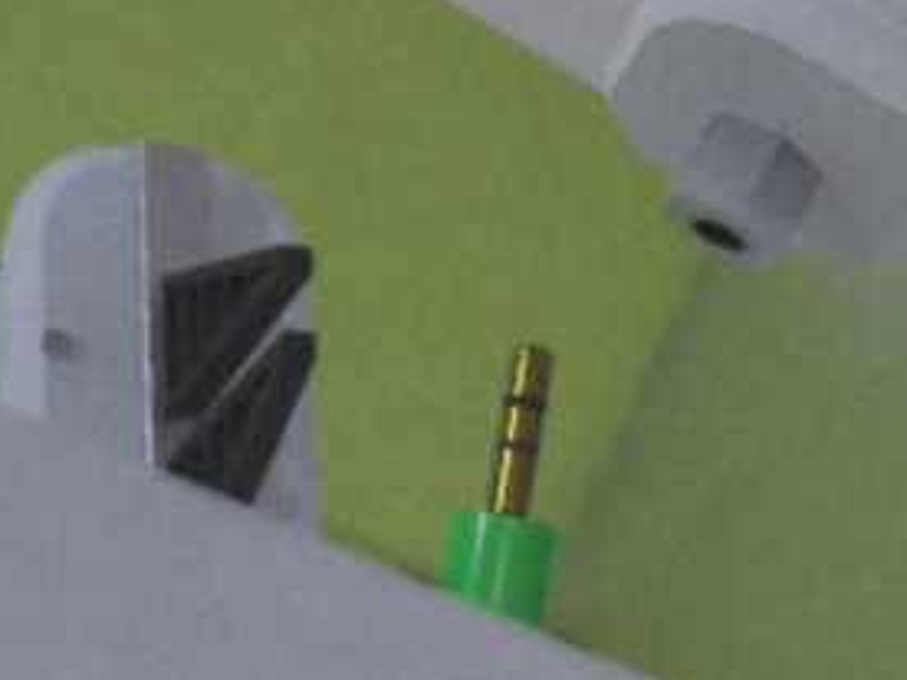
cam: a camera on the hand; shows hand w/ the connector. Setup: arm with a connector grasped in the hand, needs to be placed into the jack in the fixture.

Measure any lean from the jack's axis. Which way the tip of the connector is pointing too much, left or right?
It points too much to the left.
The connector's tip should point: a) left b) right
b
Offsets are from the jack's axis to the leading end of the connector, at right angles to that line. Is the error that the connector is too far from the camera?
Yes
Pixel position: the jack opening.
x=718, y=234
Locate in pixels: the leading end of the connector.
x=534, y=347
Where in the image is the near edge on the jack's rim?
x=724, y=226
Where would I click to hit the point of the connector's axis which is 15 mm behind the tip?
x=503, y=531
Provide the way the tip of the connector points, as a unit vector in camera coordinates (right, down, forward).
[0.16, -0.99, 0.01]
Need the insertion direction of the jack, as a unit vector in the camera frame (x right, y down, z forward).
[0.46, -0.88, 0.04]
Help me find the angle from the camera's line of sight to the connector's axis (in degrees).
79°
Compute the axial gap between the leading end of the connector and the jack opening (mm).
12.0 mm
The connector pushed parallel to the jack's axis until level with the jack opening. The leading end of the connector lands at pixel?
x=603, y=216
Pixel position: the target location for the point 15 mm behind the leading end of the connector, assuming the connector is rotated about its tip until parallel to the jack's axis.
x=447, y=512
